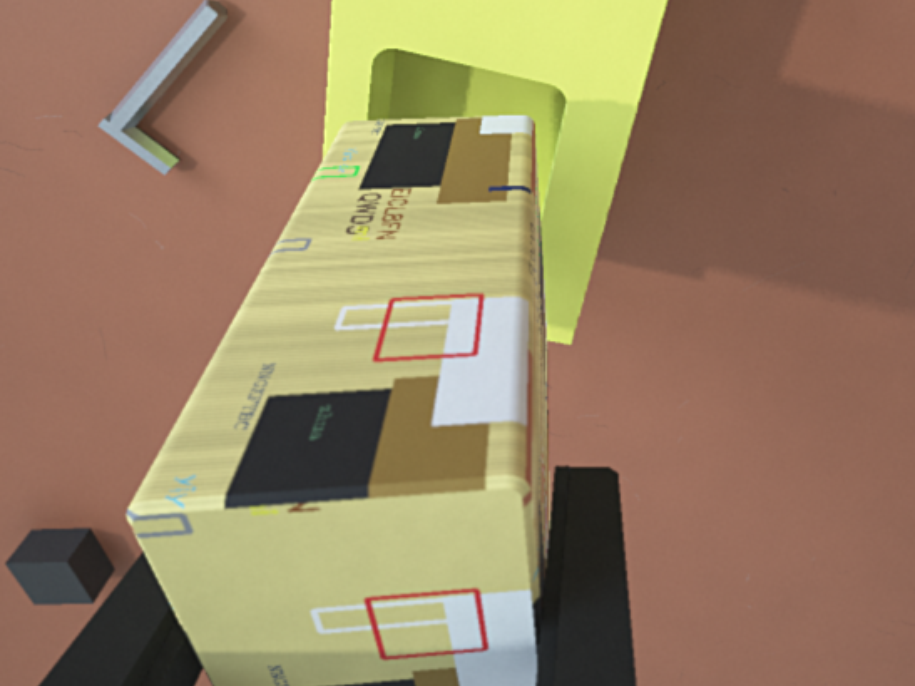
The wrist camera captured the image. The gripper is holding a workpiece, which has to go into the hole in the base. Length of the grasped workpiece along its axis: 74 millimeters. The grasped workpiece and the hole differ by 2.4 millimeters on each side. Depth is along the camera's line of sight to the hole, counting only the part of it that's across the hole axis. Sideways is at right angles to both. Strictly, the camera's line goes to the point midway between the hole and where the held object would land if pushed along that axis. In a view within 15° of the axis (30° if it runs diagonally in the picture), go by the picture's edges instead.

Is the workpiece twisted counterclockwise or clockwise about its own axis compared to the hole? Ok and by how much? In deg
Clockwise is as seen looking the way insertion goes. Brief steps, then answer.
Across its leading end, its midline runs from [369, 244] to [537, 236]
Matched to the hole, that would run from [368, 227] to [536, 253]
So it's rolled about 14° counterclockwise
Answer: 14 deg counterclockwise

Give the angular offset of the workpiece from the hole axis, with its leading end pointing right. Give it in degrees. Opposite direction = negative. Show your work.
Leading end at [454, 240]
50 mm back along its center line: [413, 464]
If it were straight, that would be at [375, 462]
The difference has a component of 36.5 px right
At about 8.27 px/mm, that's 36.5 / 8.27 = 4.4 mm
Its back end leans asin(4.4 / 50) = 5° that way, so its leading end points left
Answer: -5

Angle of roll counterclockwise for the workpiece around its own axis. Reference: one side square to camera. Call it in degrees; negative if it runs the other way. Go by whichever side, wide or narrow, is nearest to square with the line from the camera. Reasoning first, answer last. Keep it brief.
Across its leading end, its midline runs from [369, 244] to [537, 236]
Square to the camera, that would run from [368, 226] to [536, 253]
So it's rolled about 15° counterclockwise
Answer: +15
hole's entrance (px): [454, 191]
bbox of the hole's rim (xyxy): [352, 43, 571, 313]
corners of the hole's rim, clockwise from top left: [373, 43], [571, 89], [519, 313], [352, 280]

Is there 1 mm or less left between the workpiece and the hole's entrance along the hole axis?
no
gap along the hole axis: 15.9 mm
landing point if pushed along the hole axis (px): [469, 197]
